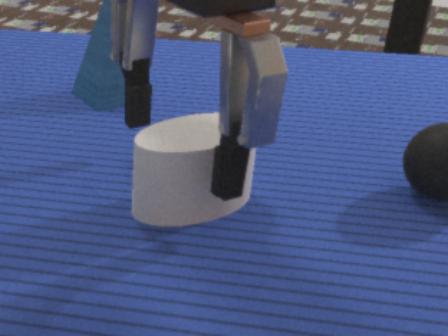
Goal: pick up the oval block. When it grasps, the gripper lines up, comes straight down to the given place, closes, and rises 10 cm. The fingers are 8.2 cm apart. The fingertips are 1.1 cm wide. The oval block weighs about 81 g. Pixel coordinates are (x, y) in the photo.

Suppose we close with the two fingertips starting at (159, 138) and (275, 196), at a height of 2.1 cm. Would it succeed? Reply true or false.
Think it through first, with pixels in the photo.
Way in: clear.
The fingers overlap it by 2.1 cm from their tips.
Width at the pads: 3.8 cm
Once gripped, the pads press on it head-on.
Weight: about 81 g
Center of mass: (194, 168), 0.9 cm horizontally from the middle of where it's gripped
The pads can hold that.
Answer: true
